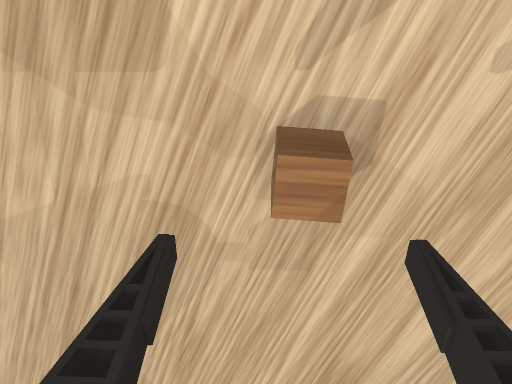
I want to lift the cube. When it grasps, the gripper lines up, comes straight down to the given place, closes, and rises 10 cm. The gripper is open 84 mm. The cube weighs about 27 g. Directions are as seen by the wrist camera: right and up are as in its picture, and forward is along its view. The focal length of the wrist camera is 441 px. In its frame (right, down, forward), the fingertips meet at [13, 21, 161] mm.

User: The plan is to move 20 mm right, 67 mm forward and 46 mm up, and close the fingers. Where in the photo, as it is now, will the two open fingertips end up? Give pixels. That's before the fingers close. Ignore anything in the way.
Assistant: [237, 140] and [400, 143]

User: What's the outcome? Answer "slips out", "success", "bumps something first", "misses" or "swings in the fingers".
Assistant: success

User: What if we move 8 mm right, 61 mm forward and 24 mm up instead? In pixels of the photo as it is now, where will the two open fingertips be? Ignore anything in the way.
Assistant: [214, 183] and [381, 186]

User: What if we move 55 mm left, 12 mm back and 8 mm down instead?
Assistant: [9, 274] and [256, 280]

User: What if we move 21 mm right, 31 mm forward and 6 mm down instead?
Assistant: [237, 251] and [430, 255]

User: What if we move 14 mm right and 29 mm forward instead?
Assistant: [220, 237] and [415, 242]
